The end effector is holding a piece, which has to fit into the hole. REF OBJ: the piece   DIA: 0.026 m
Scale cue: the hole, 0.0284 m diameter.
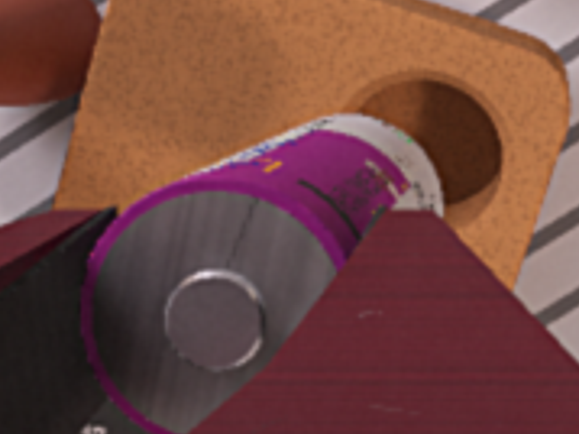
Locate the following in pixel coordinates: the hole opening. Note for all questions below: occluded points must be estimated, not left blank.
[420, 162]
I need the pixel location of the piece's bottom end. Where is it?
[349, 207]
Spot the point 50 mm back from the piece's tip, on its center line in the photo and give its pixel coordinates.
[218, 317]
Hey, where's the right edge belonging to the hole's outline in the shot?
[502, 161]
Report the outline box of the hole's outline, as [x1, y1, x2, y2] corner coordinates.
[338, 81, 502, 241]
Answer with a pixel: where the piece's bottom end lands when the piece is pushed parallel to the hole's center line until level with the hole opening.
[389, 152]
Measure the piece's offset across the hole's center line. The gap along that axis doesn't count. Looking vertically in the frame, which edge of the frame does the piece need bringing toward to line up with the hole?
The bottom edge
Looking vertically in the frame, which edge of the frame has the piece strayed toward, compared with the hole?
The top edge
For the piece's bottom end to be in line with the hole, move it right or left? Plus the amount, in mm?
Right, 5.3 mm
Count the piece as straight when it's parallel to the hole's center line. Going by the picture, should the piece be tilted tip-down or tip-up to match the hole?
tip-up
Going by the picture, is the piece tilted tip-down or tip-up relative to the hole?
tip-down
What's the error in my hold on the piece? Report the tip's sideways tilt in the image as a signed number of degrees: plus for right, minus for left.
2°
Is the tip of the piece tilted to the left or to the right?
The tip is tilted to the right.
